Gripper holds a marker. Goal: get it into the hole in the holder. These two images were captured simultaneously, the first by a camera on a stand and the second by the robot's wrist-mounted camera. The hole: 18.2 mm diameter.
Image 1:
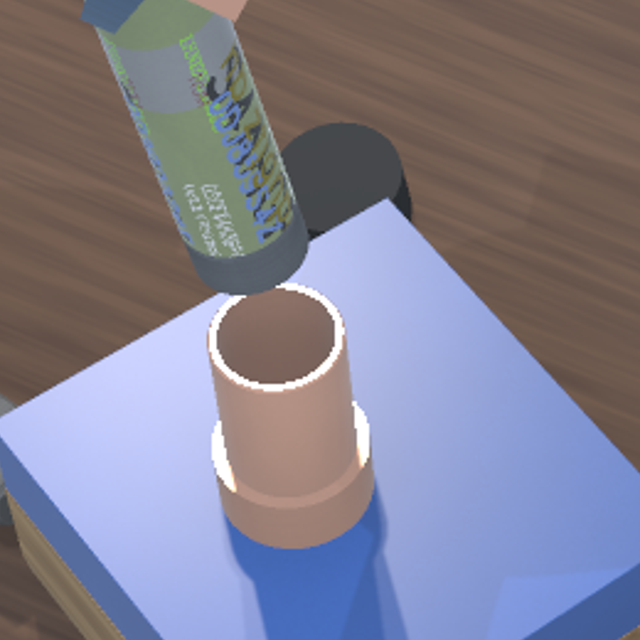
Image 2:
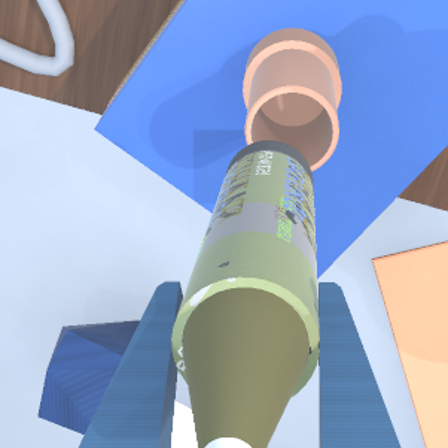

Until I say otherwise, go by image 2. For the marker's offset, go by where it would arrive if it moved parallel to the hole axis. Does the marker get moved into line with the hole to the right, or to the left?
right

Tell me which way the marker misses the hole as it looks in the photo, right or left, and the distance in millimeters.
Left, 4.3 millimeters

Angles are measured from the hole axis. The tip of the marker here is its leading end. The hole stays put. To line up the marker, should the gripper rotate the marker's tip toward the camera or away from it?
Rotate the tip 9° toward the camera.

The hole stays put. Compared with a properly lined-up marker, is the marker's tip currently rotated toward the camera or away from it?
The tip is rotated 9° away from the camera.

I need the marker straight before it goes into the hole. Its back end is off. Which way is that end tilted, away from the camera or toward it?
Toward the camera.
